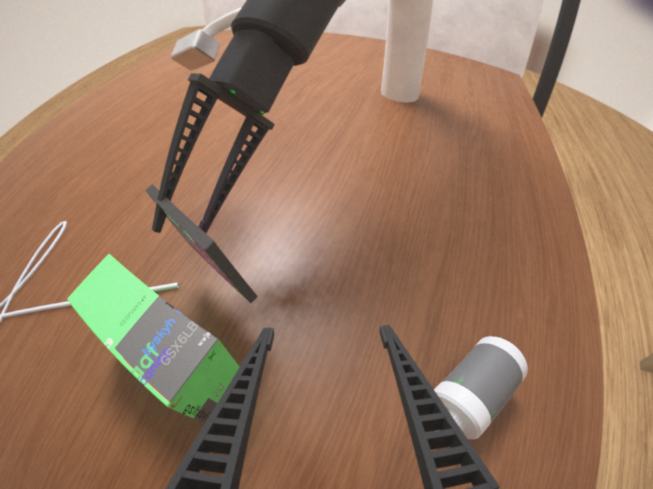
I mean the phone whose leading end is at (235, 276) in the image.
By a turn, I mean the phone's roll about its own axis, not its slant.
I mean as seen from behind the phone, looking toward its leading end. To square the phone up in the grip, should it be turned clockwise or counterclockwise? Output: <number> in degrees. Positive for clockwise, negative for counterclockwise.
30.8
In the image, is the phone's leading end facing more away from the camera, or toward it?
Toward
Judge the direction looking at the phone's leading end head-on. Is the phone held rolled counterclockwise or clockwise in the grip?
Clockwise
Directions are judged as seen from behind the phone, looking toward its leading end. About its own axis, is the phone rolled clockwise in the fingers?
No
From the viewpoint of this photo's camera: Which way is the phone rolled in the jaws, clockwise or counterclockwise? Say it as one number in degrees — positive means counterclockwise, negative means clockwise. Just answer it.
-30.8
